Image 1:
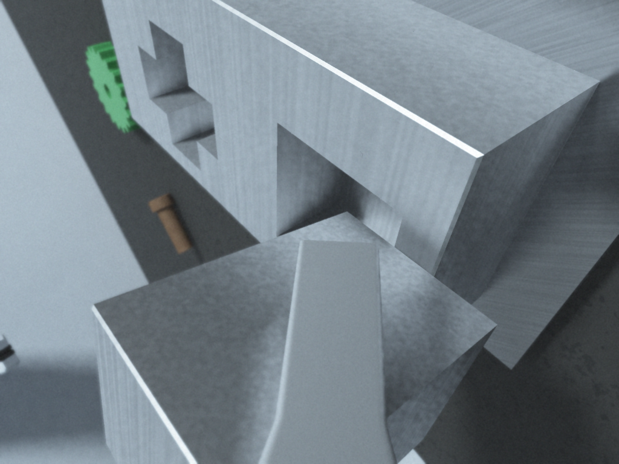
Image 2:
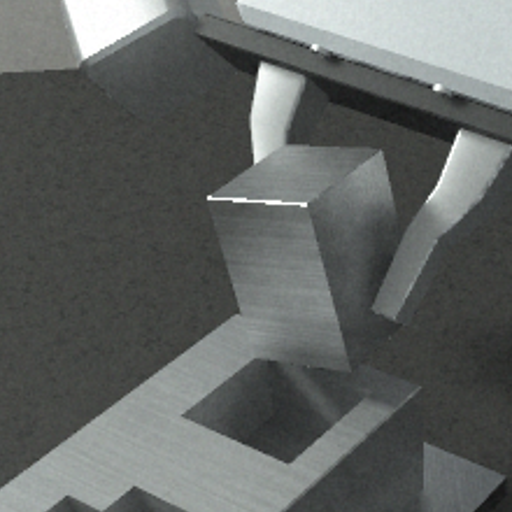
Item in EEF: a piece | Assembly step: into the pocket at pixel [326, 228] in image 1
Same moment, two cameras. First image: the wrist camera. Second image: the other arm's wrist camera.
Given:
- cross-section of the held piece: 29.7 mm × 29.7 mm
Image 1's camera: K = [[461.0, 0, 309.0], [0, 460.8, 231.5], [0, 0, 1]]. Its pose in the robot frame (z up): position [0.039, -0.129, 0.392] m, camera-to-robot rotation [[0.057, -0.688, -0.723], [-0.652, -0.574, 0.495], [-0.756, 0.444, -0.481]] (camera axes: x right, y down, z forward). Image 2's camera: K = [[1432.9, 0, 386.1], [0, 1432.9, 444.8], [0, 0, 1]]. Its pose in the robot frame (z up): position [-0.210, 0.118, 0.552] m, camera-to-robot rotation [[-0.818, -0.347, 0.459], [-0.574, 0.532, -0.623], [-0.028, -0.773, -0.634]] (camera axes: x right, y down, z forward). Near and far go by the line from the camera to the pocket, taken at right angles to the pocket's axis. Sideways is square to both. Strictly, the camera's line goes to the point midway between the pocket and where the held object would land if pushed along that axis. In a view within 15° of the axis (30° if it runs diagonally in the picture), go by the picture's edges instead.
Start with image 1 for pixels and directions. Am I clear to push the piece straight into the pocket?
No. Tilt the piece's back end 6 deg down in the image and 11 deg away from the camera, pivoting on its leading end. Roll it 2 deg clockwise, as seen from its back end. Shift the piece 21 mm up in the image and 9 mm away from the camera. Then slide it straight in.
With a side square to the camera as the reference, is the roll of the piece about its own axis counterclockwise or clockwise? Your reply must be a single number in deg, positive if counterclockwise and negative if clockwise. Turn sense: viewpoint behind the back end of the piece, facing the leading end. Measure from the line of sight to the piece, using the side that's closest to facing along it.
+23
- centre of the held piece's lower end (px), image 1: (387,325)
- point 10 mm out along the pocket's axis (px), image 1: (288,251)
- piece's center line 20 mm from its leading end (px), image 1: (301,380)
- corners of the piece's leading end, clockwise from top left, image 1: (348,210), (498,323), (424,437), (313,326)
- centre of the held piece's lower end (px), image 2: (337,335)
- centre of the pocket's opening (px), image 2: (277,403)
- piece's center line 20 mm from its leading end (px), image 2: (318,262)
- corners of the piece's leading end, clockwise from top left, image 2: (255,359), (324,300), (419,311), (351,373)
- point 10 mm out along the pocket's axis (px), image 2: (274,369)
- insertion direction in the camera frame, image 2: [0.03, 0.77, 0.63]
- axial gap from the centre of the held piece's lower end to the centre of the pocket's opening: 7 mm
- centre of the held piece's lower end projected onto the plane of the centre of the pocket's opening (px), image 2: (338,357)
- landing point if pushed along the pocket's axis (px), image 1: (411,305)
